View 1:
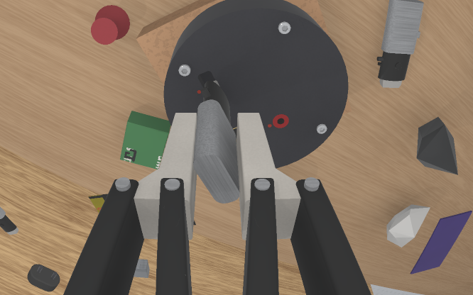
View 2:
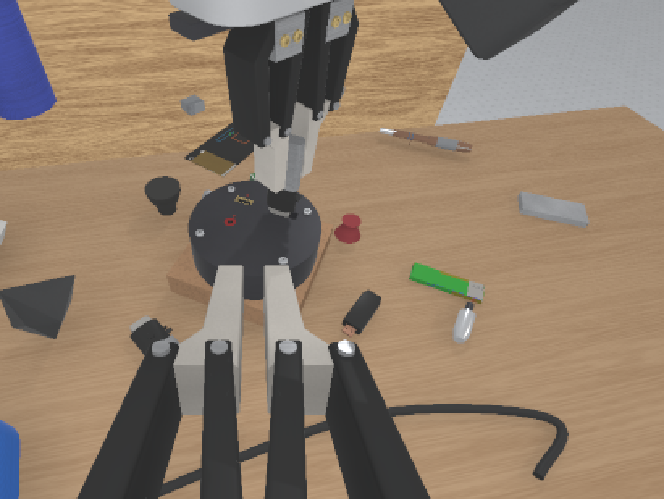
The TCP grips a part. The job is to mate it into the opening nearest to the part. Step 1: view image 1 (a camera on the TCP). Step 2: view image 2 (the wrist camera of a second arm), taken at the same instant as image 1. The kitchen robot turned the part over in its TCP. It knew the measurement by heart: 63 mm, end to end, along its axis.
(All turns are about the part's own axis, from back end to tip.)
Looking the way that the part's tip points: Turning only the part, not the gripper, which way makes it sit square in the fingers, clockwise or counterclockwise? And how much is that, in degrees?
24° clockwise
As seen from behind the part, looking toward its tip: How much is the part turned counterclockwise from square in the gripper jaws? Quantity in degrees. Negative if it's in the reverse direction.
24
